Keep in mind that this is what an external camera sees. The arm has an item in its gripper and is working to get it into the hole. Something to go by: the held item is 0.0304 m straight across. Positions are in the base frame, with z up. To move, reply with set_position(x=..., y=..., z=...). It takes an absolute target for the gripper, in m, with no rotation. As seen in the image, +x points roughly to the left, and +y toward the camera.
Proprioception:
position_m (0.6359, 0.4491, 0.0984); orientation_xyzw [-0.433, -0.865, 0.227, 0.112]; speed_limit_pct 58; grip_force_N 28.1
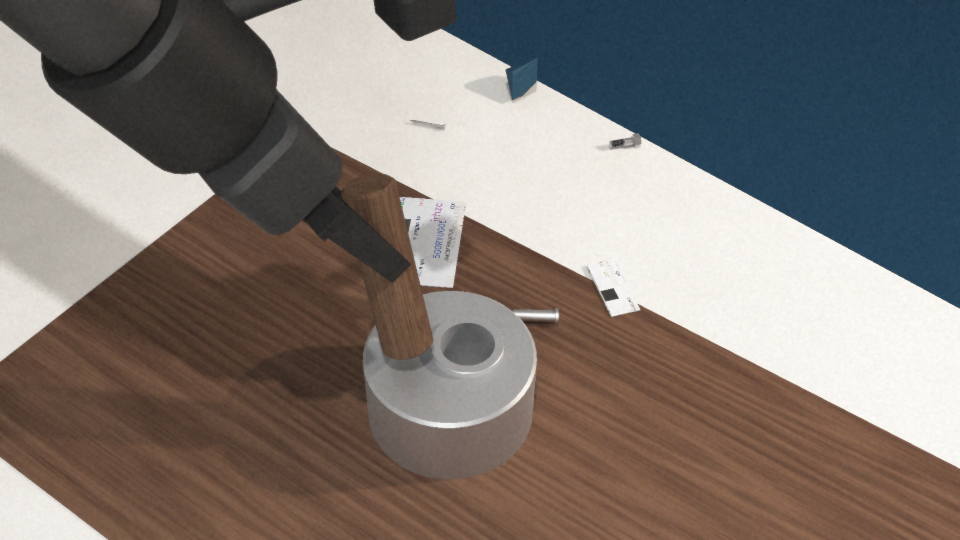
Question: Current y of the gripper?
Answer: 0.4491
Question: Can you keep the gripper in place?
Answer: set_position(x=0.6359, y=0.4491, z=0.0984)
